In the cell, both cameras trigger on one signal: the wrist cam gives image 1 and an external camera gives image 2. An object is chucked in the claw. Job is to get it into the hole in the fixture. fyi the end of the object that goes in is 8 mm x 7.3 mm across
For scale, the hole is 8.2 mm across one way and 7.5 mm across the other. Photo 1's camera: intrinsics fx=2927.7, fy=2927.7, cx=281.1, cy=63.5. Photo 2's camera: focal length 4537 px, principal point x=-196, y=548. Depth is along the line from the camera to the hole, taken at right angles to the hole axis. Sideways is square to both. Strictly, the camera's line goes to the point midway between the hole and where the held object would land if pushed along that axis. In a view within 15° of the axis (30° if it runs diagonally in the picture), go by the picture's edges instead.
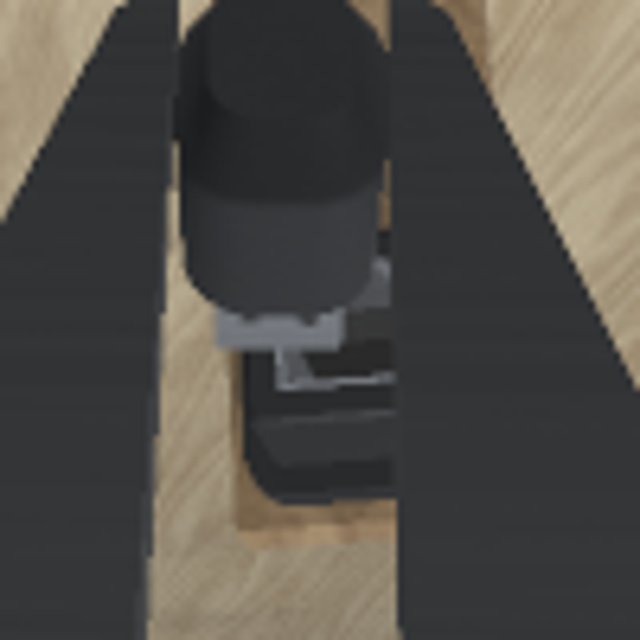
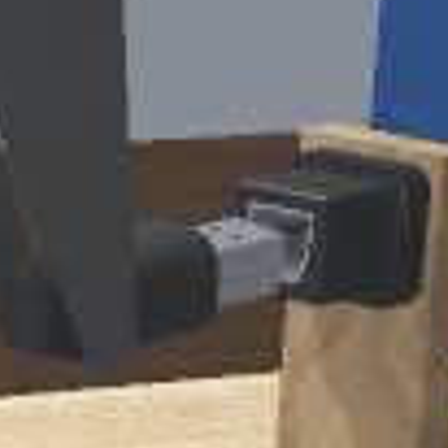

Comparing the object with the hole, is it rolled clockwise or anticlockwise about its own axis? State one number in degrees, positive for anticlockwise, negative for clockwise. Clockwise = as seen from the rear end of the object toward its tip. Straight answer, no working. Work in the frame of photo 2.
-3

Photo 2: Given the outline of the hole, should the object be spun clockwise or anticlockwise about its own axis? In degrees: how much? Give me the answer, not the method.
3° anticlockwise

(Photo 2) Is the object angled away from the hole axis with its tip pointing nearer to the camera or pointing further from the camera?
Nearer

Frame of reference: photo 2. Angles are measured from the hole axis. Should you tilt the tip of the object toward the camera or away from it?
away

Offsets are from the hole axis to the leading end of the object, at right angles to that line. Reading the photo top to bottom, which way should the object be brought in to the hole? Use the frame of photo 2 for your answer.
Toward the top

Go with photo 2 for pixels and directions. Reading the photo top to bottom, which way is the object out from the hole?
Toward the bottom

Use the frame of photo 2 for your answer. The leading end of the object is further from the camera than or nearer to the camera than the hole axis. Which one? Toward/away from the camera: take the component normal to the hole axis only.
Nearer

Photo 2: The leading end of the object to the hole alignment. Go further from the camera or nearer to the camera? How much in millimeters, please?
3.1 mm further
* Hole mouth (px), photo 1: x=342, y=323
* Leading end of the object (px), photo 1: x=278, y=296
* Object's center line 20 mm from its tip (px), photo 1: x=280, y=174
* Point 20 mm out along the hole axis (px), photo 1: x=305, y=239
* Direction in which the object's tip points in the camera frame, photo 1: [-0.01, 0.43, 0.90]
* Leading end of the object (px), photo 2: x=259, y=256
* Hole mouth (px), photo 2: x=277, y=243
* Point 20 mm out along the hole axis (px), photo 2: x=172, y=263
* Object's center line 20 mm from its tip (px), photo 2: x=133, y=288
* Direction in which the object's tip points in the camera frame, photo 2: [0.77, -0.22, 0.60]
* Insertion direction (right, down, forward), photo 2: [0.67, -0.17, 0.73]
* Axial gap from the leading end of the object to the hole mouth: 7.9 mm
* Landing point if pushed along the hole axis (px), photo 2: x=300, y=247
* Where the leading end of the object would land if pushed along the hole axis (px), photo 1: x=294, y=327
